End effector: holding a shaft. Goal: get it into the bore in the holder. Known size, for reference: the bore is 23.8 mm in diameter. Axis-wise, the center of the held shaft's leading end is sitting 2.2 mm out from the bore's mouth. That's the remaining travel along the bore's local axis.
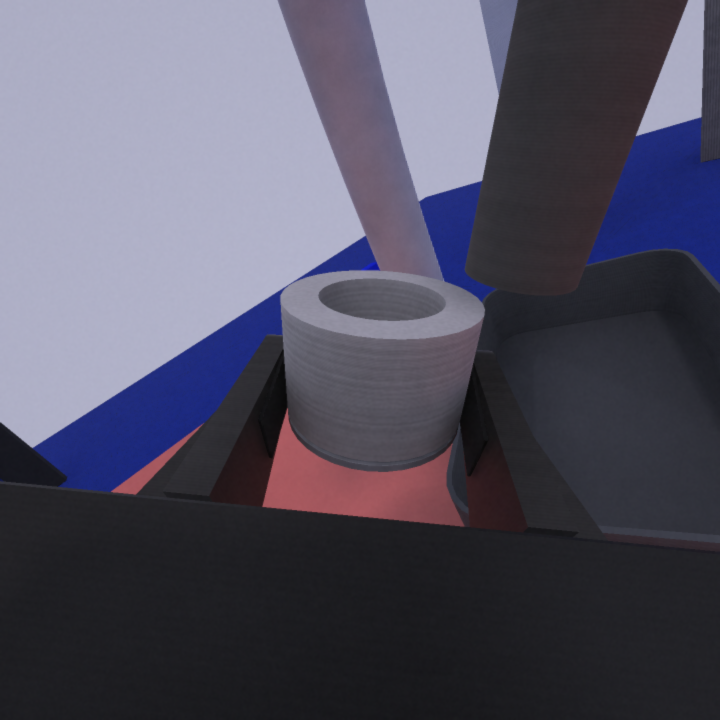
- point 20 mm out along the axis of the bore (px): (391, 176)
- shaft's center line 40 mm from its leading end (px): (591, 21)
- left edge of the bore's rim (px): (322, 288)
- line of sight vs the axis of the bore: 72 deg
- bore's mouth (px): (381, 296)
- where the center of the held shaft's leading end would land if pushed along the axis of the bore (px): (516, 285)
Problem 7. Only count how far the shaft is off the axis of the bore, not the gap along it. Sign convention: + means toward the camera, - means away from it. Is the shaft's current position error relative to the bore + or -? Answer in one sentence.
The error is -.
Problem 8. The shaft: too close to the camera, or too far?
Too far
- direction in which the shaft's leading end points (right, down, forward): [-0.03, 0.84, 0.55]
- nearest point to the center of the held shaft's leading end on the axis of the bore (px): (382, 284)
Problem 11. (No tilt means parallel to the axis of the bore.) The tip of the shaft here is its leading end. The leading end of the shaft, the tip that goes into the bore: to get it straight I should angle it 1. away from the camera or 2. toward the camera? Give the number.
2
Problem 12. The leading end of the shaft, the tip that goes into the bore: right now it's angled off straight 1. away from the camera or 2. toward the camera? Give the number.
1
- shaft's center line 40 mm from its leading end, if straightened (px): (584, 26)
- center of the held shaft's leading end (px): (518, 275)
